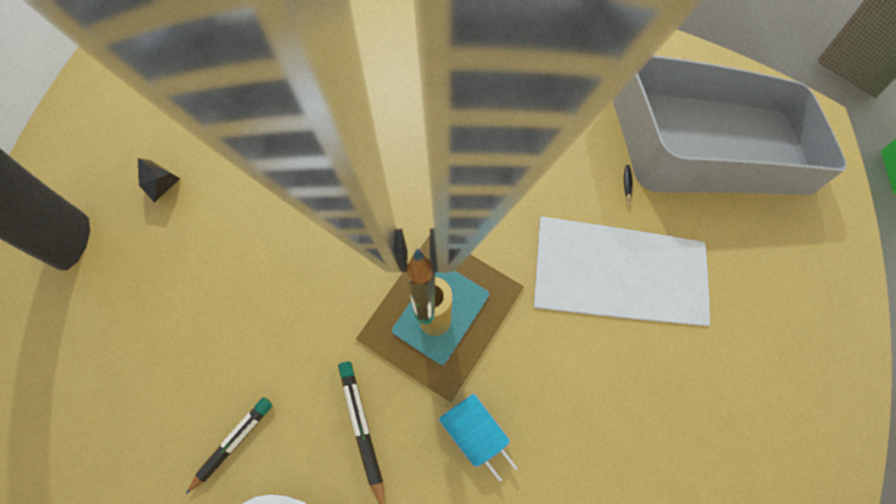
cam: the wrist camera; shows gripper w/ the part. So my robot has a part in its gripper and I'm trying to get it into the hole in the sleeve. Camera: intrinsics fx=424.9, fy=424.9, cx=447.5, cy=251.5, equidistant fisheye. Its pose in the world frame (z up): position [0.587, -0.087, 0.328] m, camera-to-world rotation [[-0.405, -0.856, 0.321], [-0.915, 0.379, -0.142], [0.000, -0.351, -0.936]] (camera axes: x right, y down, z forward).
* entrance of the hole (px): (431, 296)
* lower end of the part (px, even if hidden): (424, 315)
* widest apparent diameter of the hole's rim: 25 px
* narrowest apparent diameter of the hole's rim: 24 px
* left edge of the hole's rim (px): (419, 296)
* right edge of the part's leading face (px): (432, 315)
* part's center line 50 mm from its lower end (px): (422, 294)
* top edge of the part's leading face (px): (424, 307)
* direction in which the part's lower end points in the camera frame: [-0.03, 0.31, 0.95]
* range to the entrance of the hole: 23.1 cm
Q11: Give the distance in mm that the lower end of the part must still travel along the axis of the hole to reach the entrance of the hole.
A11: Hard to tell from nearly end-on: roughly 0 to 13 mm. A look from the side would help.
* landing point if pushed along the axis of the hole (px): (425, 316)
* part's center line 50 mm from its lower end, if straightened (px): (418, 290)
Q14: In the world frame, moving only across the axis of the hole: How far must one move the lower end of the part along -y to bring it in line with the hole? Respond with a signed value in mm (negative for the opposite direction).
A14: 7.6
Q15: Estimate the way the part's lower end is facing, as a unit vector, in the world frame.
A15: [0.05, 0.01, -1.00]
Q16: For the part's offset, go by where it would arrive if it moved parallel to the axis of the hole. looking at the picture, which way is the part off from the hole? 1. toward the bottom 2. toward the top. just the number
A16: 1
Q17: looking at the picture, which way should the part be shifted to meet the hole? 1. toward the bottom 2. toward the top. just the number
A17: 2
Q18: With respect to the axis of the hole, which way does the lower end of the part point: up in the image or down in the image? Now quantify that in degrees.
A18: up, 2°
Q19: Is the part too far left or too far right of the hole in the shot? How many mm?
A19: Left, 3.3 mm
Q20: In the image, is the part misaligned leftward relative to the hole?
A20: Yes
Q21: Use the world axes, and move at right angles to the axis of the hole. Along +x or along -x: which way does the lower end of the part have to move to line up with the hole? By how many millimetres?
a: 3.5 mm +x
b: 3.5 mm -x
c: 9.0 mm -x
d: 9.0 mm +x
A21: d
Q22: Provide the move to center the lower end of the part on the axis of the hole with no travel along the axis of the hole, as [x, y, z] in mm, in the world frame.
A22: [9.0, -7.6, 0.0]
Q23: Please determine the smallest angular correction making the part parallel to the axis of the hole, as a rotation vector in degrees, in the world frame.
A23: [-1, 3, 0]
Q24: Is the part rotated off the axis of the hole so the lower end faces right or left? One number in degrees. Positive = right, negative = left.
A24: -2
